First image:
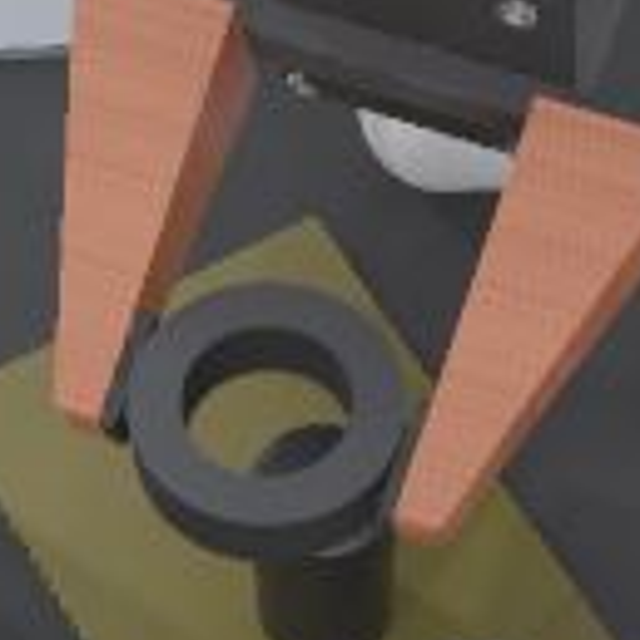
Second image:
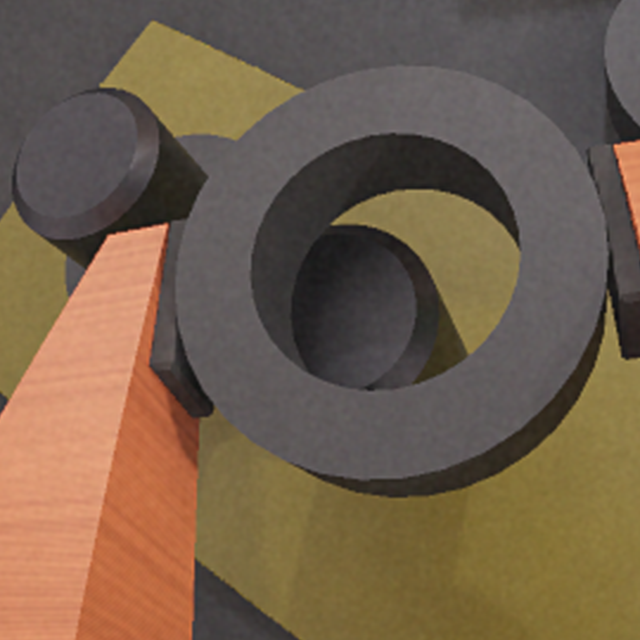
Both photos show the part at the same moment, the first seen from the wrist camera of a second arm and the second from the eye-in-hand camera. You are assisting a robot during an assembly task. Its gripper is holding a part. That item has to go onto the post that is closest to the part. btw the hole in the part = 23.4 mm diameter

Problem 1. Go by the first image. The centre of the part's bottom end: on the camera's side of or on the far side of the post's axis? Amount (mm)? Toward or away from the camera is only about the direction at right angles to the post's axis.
far side, 4.3 mm
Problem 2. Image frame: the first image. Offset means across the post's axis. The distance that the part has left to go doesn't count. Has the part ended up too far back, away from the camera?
Yes
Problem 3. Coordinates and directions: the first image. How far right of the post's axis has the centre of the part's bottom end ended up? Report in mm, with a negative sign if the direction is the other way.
-7.3
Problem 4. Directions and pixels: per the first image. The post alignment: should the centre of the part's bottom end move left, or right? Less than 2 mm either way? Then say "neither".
right
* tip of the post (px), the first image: (323, 482)
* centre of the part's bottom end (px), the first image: (269, 443)
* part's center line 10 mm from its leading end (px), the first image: (267, 406)
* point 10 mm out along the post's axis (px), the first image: (323, 446)
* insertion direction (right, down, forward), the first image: [-0.02, 0.34, 0.94]
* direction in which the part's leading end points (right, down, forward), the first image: [-0.02, 0.34, 0.94]
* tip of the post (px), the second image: (331, 312)
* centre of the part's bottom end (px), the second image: (407, 299)
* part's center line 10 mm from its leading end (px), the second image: (385, 261)
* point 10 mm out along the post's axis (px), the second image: (302, 278)
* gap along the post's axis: 3.6 mm
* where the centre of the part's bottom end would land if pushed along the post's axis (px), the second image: (414, 312)
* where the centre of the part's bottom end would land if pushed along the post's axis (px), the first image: (270, 456)
